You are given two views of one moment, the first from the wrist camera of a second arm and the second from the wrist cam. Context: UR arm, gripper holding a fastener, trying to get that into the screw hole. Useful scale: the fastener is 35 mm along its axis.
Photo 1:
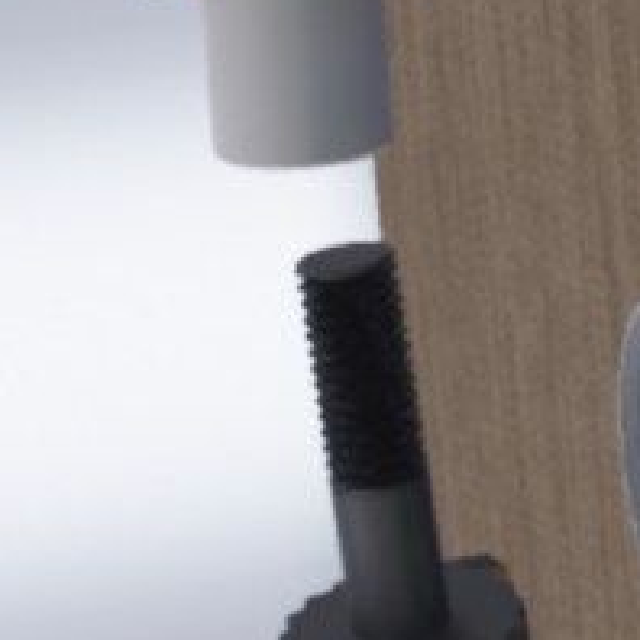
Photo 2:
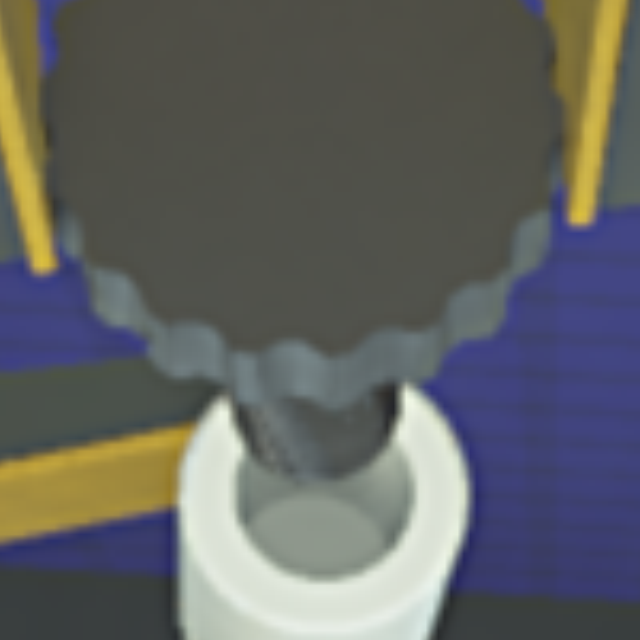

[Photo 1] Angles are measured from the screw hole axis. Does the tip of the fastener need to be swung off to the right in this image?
Yes.
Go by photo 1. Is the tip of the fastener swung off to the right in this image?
No.
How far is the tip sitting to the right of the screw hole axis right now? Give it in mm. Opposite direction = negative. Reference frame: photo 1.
2.3
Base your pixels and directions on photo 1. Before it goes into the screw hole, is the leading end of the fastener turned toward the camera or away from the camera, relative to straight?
away
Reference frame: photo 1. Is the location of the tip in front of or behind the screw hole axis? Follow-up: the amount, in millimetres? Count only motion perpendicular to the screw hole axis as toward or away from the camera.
In front, 0.3 mm
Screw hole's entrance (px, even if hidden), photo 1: (303, 148)
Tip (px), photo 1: (343, 255)
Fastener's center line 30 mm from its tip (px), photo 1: (402, 626)
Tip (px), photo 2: (317, 403)
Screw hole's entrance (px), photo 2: (324, 492)
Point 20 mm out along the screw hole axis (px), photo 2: (340, 391)
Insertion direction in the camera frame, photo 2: [-0.11, 0.24, 0.96]
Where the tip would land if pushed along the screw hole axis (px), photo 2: (311, 445)
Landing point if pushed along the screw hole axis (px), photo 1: (335, 146)
